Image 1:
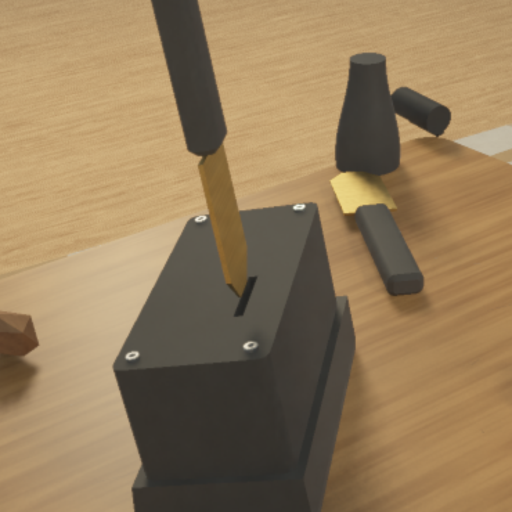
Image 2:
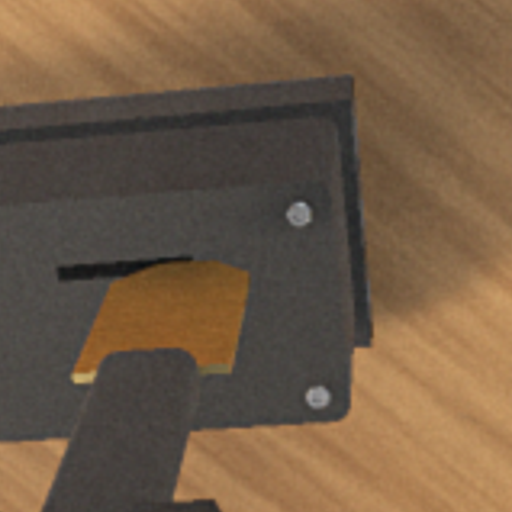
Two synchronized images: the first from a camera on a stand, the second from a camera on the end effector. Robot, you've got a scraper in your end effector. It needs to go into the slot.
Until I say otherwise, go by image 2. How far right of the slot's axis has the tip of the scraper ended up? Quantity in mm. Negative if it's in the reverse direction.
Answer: +9.3
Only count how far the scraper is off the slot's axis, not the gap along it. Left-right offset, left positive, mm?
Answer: -9.3 mm
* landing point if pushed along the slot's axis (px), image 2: (192, 245)
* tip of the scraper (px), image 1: (242, 289)
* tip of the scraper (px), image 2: (186, 264)
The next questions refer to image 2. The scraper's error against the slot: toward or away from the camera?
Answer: Toward
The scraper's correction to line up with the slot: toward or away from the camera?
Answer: Away
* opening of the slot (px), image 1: (245, 296)
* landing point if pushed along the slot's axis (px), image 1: (248, 315)
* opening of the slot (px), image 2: (125, 268)
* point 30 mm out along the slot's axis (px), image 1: (223, 202)
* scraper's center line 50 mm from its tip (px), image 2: (143, 397)
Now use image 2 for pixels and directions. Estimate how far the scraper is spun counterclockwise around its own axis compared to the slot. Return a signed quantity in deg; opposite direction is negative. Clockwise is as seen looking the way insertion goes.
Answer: 0
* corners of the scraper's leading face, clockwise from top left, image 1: (244, 282), (246, 281), (240, 297), (238, 297)
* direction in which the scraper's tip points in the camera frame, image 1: [0.22, 0.86, 0.46]
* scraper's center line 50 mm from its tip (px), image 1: (203, 120)
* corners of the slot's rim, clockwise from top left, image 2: (55, 266), (193, 255), (195, 271), (58, 281)
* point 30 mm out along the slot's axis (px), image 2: (95, 340)
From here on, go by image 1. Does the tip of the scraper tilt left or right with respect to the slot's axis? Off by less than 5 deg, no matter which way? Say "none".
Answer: none
